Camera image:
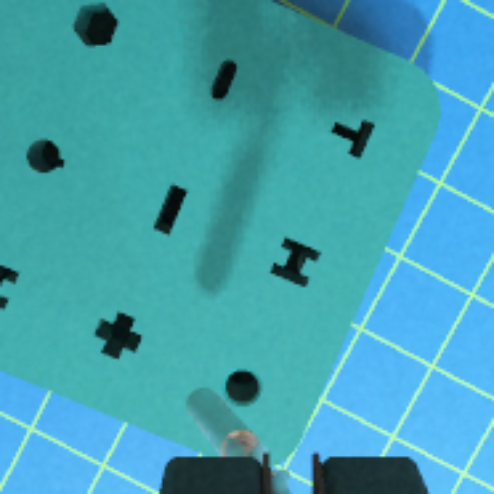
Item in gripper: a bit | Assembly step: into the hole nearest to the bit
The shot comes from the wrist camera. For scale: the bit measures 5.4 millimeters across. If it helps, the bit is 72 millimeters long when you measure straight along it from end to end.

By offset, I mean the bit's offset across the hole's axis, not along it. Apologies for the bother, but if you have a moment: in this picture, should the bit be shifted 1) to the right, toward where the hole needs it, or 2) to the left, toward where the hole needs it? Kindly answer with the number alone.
1
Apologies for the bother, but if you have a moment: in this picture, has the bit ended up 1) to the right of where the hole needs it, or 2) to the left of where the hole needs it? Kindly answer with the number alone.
2
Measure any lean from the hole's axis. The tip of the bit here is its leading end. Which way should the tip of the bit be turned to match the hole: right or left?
Right
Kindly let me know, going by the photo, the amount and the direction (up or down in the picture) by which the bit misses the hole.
Up, 2.5 mm
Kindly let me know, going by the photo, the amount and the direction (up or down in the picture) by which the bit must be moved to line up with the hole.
Down, 2.5 mm
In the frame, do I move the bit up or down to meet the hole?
down
